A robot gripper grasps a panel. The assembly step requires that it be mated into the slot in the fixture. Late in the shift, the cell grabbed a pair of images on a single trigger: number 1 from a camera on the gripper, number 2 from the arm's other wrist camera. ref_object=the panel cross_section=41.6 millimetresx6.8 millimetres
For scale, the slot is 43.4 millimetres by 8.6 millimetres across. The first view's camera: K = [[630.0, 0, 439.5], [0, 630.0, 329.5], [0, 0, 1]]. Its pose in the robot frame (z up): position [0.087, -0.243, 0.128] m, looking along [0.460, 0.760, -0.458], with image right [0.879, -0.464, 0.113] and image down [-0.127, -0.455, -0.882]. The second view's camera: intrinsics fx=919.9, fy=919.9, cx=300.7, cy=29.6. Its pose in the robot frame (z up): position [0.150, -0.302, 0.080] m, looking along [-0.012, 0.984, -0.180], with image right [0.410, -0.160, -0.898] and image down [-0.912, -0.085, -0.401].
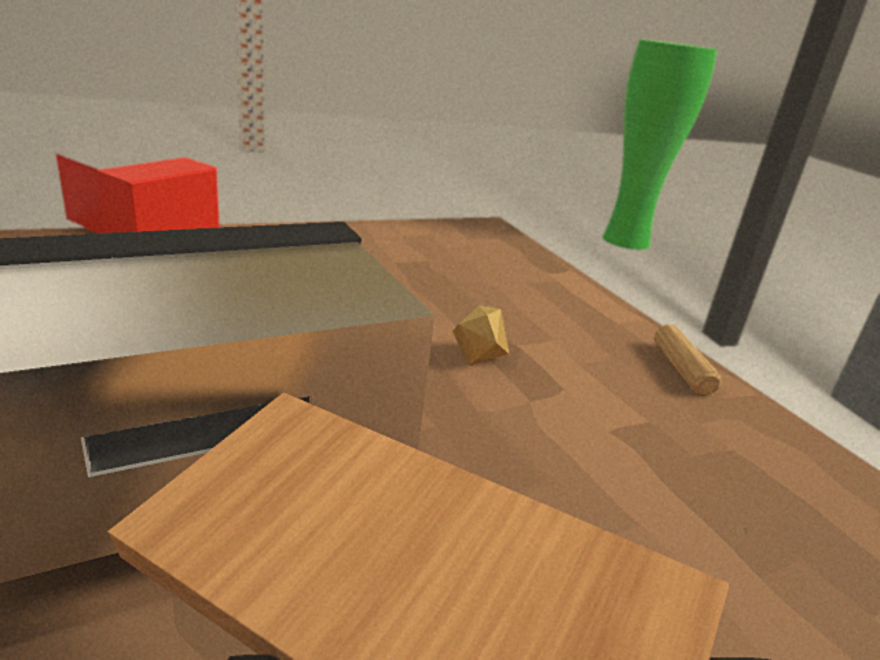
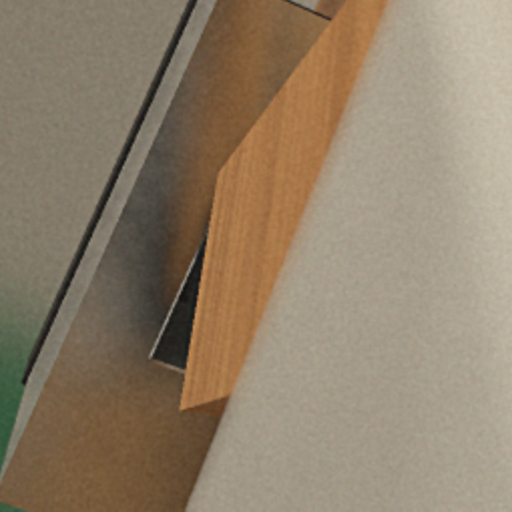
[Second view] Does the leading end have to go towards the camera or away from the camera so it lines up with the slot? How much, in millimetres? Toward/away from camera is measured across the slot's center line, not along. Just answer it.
towards, 0.9 mm
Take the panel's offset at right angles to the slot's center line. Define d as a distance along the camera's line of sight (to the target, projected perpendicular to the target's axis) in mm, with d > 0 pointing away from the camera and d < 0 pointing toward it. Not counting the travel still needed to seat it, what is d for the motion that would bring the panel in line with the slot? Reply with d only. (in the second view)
-0.9
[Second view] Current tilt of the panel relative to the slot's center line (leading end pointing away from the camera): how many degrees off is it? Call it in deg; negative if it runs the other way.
27.4
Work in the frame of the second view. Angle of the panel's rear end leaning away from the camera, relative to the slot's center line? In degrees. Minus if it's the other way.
-27.4
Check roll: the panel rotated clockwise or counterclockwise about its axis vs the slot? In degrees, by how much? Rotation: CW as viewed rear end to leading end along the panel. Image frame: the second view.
counterclockwise, 10.8°
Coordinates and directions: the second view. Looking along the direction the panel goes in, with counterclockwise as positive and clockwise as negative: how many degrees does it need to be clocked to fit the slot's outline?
-10.8°
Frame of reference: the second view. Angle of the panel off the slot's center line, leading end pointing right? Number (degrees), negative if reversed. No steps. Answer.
-13.6
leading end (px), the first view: (209, 465)
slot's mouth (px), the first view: (207, 433)
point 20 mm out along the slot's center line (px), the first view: (227, 497)
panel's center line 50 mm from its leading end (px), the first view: (428, 584)
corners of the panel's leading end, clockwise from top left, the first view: (106, 531), (282, 392), (288, 416), (119, 556)
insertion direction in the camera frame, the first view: [-0.46, -0.45, 0.76]
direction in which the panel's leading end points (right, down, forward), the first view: [-0.85, -0.27, 0.46]
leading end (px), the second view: (218, 288)
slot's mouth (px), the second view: (218, 262)
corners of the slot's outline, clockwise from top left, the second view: (244, 150), (286, 167), (193, 374), (151, 358)
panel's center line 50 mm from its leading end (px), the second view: (296, 225)
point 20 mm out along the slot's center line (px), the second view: (227, 302)
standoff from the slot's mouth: 10.6 mm
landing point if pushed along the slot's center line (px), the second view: (214, 268)
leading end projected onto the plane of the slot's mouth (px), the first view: (200, 433)
